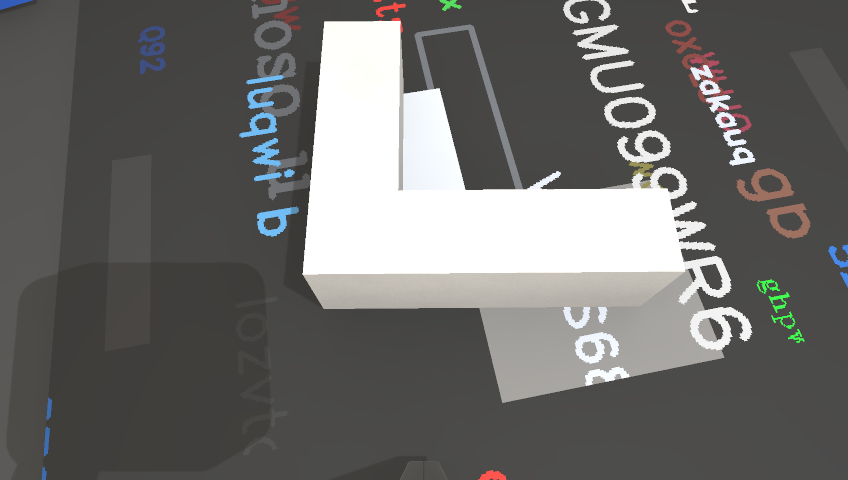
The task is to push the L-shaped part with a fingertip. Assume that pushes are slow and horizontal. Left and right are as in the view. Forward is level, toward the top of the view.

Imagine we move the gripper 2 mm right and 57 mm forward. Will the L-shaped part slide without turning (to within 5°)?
Yes.

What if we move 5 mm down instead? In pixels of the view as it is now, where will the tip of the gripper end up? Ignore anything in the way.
[423, 469]

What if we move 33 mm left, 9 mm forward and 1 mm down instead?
[295, 432]

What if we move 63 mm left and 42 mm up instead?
[60, 466]
